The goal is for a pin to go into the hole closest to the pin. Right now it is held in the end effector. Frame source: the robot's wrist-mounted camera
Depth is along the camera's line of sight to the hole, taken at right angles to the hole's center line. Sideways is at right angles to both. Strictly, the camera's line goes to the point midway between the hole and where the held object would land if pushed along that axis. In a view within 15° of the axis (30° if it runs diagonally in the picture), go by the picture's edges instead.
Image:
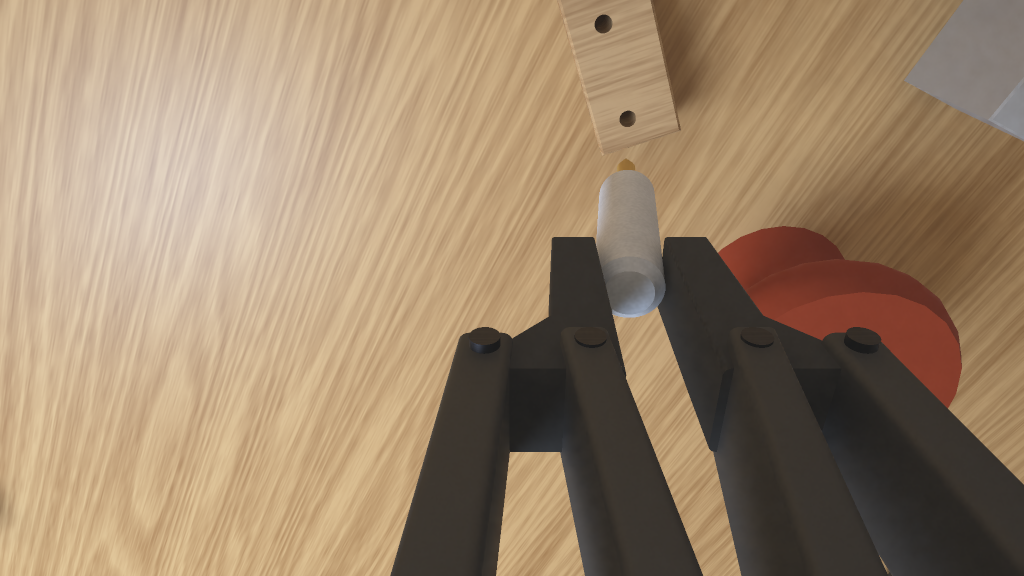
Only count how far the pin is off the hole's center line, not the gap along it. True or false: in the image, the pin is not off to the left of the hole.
False
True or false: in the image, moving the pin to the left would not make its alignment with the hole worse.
False
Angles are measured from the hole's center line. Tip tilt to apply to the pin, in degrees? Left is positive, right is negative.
+7°
